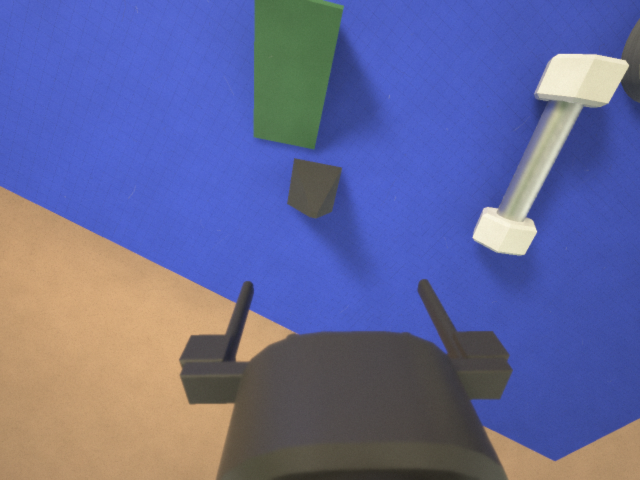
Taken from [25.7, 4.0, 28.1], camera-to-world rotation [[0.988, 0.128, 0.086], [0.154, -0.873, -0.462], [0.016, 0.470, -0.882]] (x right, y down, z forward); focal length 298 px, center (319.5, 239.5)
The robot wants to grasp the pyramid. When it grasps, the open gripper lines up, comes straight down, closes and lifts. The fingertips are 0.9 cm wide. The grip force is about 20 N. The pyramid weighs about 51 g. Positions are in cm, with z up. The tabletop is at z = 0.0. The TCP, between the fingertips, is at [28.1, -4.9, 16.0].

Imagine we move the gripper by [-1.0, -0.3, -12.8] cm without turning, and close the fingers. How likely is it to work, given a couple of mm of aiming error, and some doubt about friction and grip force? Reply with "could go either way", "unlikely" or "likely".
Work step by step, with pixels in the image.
Open fingertips: [268, 200] and [362, 199]
Their height above the table: 3.2 cm
Way in: clear.
The fingers overlap it by 3.9 cm from their tips.
Width at the pads: 2.8 cm
Once gripped, the pads press on it about 20° from head-on.
Weight: about 51 g
Center of mass: [313, 192], 0.3 cm horizontally from the middle of where it's gripped
The pads can hold that.
Answer: likely

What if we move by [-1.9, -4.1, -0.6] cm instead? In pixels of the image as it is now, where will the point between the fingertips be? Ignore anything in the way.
[290, 332]

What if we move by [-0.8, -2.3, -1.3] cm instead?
[314, 304]

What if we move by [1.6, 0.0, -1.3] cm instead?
[363, 276]

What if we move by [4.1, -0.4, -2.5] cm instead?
[398, 274]
